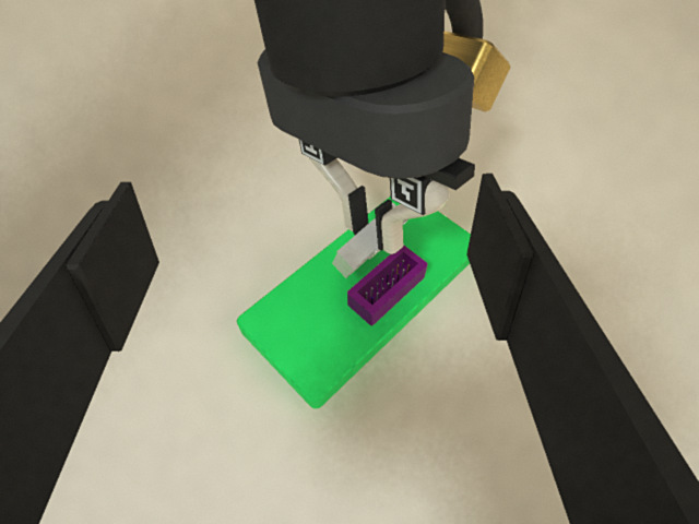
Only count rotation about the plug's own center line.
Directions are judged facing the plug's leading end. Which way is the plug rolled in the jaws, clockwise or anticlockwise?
Anticlockwise

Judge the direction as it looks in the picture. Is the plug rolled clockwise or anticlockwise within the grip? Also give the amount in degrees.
4 degrees clockwise
